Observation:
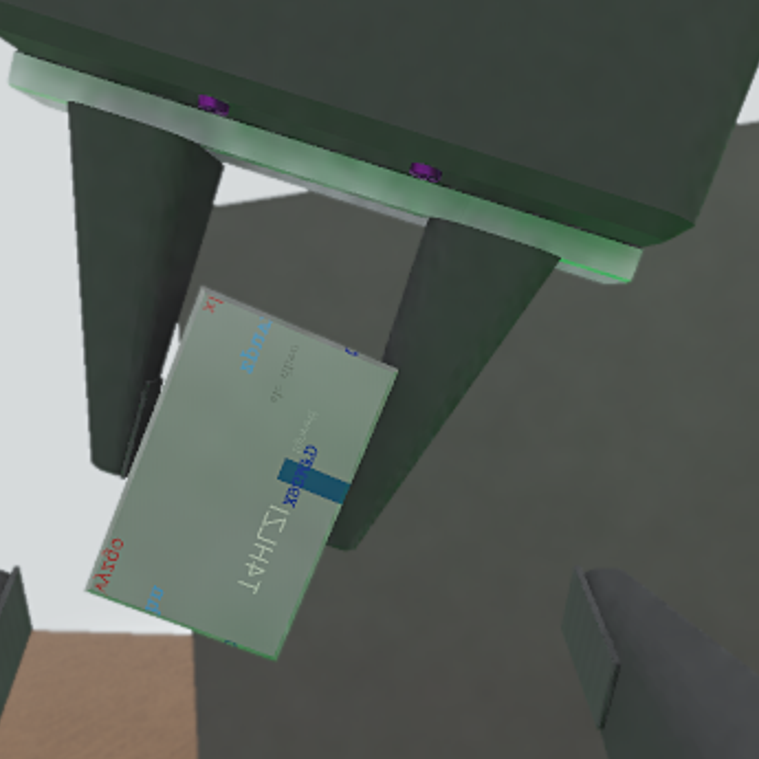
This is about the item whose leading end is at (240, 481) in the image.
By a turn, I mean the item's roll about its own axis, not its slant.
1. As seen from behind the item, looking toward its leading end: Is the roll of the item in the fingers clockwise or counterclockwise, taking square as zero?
Counterclockwise

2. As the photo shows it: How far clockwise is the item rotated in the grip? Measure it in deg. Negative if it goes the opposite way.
+5

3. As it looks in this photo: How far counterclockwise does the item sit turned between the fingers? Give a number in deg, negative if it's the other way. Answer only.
-5
